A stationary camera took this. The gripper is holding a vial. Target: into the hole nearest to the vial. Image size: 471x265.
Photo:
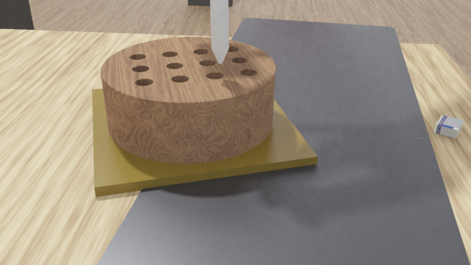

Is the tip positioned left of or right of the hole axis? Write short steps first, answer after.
Tip at (220, 63), hole at (214, 75)
Gap along the axis ≈ 11.7 mm
Pushed straight in, it lands at (220, 77)
Its miss has a component of 5.5 px right
Scale that way ≈ 1.29 px/mm
Offset = 5.5 / 1.29 = 4.3 mm
=> Right

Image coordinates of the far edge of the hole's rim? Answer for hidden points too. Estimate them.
(214, 72)

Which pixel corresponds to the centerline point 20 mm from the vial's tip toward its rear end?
(219, 37)

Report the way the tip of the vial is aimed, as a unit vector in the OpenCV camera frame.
[0.01, 0.87, 0.49]

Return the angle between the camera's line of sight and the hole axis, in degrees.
67

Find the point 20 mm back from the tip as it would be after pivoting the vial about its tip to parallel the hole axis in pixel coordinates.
(220, 37)

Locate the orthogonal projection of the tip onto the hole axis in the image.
(214, 61)

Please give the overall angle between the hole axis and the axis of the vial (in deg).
1
